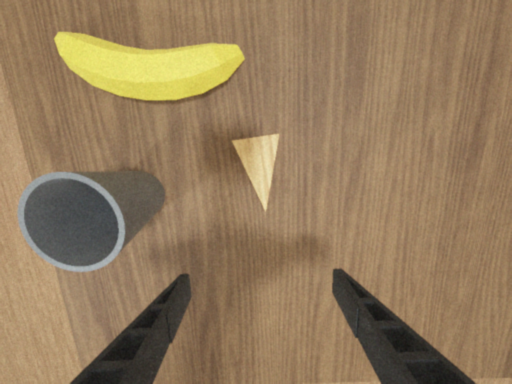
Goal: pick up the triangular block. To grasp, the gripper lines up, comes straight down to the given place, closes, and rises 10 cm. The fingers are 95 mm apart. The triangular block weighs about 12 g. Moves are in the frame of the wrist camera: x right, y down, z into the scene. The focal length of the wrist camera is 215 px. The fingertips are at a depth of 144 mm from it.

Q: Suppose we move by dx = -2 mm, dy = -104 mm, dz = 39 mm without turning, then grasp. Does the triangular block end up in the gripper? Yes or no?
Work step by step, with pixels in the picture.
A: Open fingertips: (202, 143) and (313, 139)
Their height above the table: 10 mm
Way in: clear.
The fingers overlap it by 5 mm from their tips.
Width at the pads: 38 mm
Once gripped, the pads press on it head-on.
Weight: about 12 g
Center of mass: (259, 162), 17 mm horizontally from the middle of where it's gripped
The pads can hold that.
Answer: Yes

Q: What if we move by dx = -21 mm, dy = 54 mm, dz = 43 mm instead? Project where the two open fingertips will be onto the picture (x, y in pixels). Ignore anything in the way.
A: (181, 326) and (290, 322)
